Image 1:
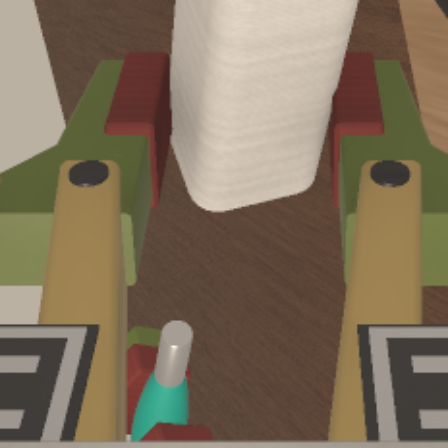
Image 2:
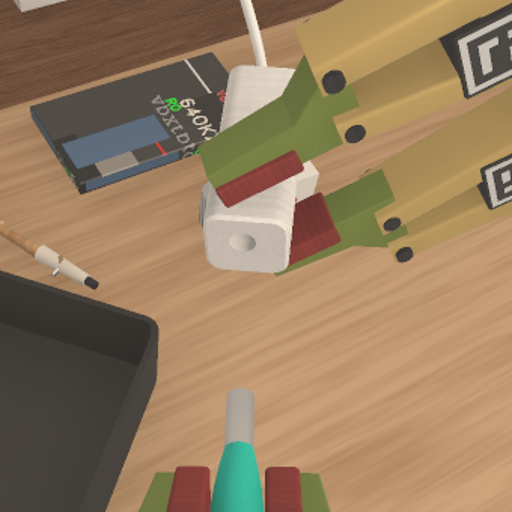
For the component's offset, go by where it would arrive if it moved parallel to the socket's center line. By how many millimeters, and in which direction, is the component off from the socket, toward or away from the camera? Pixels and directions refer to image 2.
7.0 mm toward the camera
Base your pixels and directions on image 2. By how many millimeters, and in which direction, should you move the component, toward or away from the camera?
7.0 mm away from the camera
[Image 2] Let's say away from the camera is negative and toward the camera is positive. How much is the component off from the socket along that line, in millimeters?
+7.0 mm
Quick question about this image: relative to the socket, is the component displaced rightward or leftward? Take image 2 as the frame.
It's displaced rightward.
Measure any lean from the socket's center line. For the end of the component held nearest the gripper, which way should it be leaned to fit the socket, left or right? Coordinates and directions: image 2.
left
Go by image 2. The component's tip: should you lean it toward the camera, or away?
toward
